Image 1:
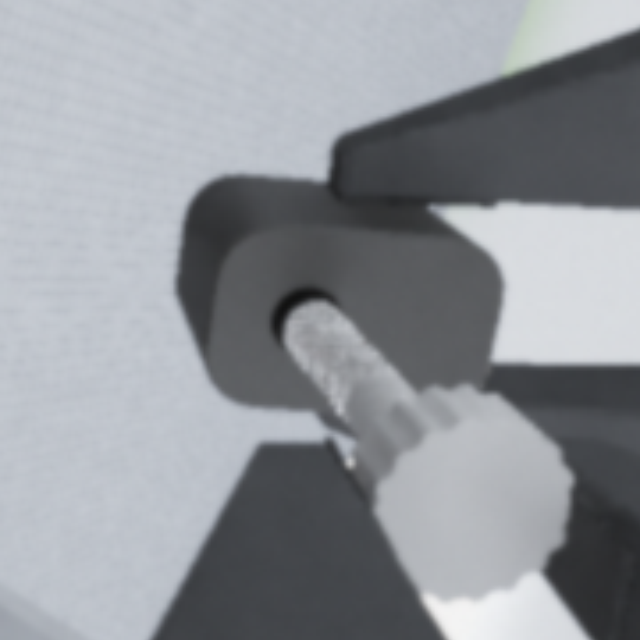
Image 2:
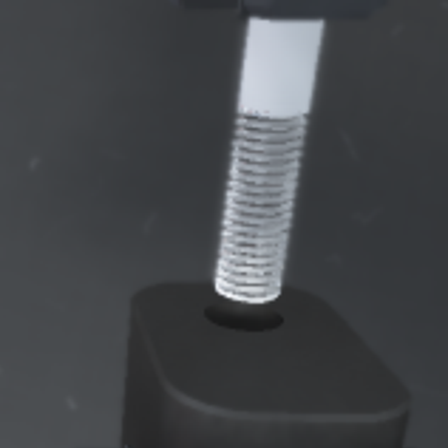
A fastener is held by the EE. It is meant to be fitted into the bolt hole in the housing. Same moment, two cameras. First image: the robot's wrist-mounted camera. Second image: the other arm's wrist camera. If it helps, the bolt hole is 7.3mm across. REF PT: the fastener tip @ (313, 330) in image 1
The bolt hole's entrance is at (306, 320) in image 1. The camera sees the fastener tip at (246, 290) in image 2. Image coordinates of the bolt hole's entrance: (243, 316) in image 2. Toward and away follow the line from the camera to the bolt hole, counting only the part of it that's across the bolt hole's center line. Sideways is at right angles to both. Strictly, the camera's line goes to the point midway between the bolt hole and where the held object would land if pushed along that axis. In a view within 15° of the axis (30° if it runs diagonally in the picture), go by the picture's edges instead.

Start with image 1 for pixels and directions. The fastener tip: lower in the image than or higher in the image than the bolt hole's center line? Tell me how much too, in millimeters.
0.0 mm

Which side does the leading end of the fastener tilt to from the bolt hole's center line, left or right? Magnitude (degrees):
3° left

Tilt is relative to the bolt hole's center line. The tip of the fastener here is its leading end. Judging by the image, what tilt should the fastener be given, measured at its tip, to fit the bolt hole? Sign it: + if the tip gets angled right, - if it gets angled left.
3°
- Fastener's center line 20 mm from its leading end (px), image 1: (389, 419)
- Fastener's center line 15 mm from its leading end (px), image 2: (269, 135)
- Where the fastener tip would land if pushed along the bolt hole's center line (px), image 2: (243, 316)
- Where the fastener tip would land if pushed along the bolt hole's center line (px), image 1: (306, 320)
